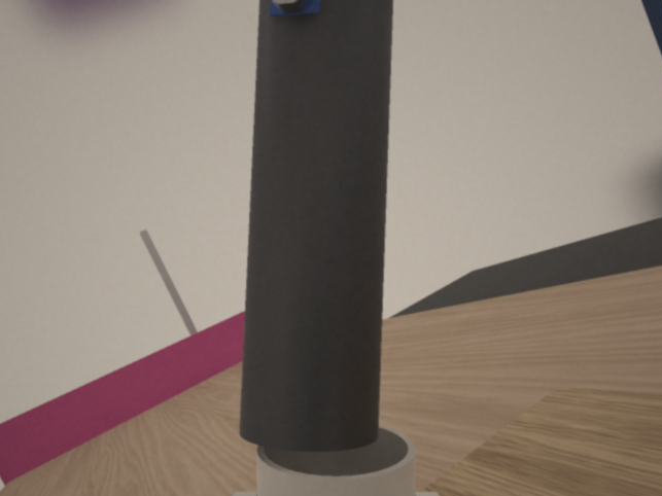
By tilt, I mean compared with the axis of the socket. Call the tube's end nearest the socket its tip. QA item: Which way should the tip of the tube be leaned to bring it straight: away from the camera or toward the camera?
The tip should be leaned 6° away from the camera.
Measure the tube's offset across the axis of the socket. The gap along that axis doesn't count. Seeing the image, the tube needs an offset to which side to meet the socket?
The right
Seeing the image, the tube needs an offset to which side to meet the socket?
The right
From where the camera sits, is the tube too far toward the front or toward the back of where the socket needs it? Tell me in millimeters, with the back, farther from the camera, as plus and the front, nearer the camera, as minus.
+2.1 mm
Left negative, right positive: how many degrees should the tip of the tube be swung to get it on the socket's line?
2°
